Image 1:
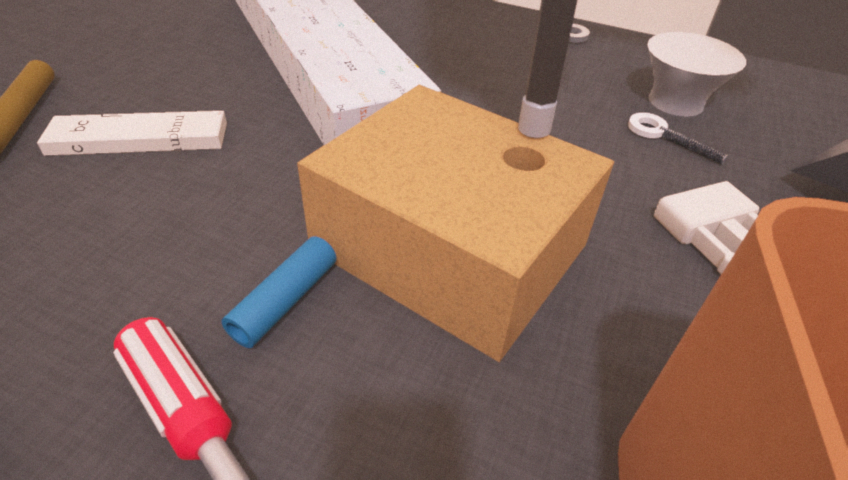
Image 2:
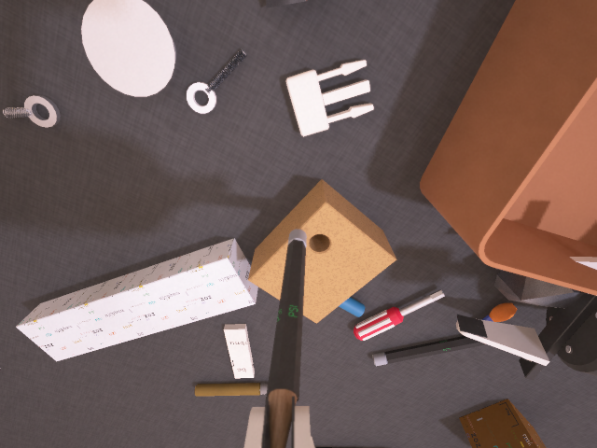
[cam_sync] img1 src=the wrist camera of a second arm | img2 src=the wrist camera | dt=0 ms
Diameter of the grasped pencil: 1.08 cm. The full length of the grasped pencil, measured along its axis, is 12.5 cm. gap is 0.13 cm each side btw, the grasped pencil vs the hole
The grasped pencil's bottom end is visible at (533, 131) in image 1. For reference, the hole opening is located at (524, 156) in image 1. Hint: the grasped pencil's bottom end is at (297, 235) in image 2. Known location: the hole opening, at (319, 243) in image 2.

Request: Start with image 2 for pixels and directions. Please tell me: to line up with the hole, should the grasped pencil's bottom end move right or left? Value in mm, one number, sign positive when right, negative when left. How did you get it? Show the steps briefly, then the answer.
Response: Leading end at (297, 235), hole at (319, 243)
Gap along the axis ≈ 0.3 mm
Pushed straight in, it lands at (297, 235)
Its miss has a component of 21.2 px left
Scale that way ≈ 1.6 px/mm
Offset = 21.2 / 1.6 = 13.2 mm
=> 13.2
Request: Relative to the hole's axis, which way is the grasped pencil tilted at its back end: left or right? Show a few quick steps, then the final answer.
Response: Leading end at (297, 235)
50 mm back along its center line: (292, 290)
If it were straight, that would be at (297, 290)
The difference has a component of 4.4 px left
At about 2.11 px/mm, that's 4.4 / 2.11 = 2.1 mm
Its back end leans asin(2.1 / 50) = 2° that way, so its leading end points right
=> Left
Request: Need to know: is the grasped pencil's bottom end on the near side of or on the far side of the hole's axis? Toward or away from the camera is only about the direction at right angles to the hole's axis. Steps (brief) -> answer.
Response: Image 2: leading end at (297, 235), hole at (319, 243)
Image 1: leading end at (533, 131), hole at (524, 156)
Let g be the gap along the axis, d the offset away from image 2's camera, and s the offset to the right in image 2
s ≈ -13.2 mm
In image 2 it looks -6.3 mm out along the axis: 0.55 g + 0.84 d + 0.05 s = -6.3
In image 1 it looks 8.7 mm out along the axis: 0.82 g - 0.21 d - 0.52 s = 8.7
Solving: g = 0.4 mm, d = -7.0 mm
=> Near side
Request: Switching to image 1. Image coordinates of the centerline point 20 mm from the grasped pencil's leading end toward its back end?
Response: (544, 75)
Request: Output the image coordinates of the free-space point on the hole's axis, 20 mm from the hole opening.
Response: (535, 100)
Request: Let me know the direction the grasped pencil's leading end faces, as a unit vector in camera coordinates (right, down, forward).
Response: [-0.04, 0.75, 0.67]
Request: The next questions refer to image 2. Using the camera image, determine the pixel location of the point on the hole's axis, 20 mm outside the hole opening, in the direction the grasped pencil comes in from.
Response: (321, 263)
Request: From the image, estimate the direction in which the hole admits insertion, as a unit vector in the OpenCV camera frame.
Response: [0.01, -0.49, 0.87]
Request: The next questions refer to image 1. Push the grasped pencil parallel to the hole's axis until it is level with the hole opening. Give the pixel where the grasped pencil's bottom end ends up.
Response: (533, 132)
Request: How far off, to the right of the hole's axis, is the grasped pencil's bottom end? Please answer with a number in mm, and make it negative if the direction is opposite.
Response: 1.3
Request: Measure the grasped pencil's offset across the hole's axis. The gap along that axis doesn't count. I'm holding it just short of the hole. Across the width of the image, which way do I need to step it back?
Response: To the left.
